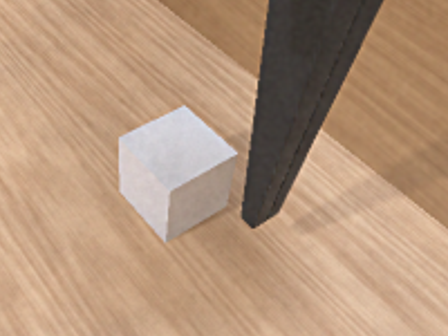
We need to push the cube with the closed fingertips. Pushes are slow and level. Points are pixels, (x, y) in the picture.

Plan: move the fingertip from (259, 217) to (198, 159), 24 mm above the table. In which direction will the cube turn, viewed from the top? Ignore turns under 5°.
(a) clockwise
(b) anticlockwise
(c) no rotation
b
